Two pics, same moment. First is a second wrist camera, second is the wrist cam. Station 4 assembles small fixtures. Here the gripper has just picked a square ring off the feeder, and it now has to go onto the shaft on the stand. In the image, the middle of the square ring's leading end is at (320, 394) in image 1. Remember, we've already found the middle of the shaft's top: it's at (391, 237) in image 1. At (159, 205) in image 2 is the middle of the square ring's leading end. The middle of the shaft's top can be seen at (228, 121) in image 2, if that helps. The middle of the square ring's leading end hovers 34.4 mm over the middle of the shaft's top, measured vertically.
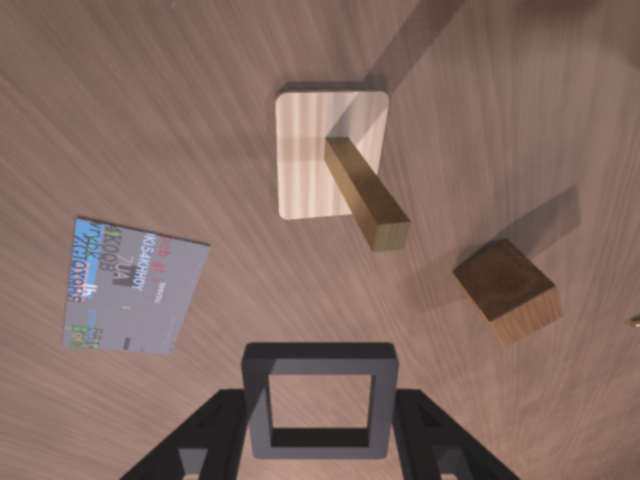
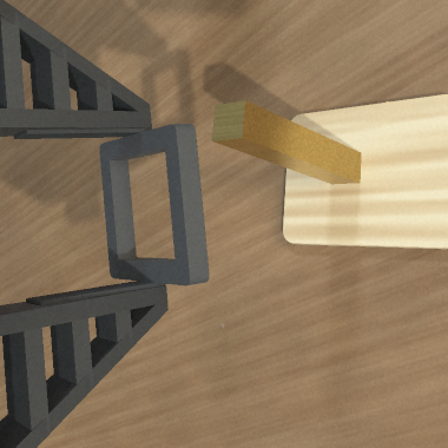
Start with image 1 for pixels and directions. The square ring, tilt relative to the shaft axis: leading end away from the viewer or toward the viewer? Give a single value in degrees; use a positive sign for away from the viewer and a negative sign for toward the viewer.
16
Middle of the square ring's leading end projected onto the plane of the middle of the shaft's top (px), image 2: (259, 229)
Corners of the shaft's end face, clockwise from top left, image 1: (377, 224), (411, 221), (404, 249), (372, 252)
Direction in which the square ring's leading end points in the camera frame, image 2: [0.85, -0.04, 0.52]

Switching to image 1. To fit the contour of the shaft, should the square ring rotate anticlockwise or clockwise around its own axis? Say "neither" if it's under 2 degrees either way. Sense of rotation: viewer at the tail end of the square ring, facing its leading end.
neither
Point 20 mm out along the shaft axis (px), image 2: (176, 100)
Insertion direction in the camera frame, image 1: [-0.22, -0.61, 0.76]
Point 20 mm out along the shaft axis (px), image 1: (423, 288)
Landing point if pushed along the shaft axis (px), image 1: (293, 279)

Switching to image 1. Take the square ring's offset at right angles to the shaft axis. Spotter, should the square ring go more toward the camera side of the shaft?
Yes

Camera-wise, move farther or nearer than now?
Nearer

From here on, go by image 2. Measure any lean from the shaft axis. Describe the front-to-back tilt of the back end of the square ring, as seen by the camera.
Leaning away from the camera

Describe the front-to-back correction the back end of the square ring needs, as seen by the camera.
Leaning toward the camera
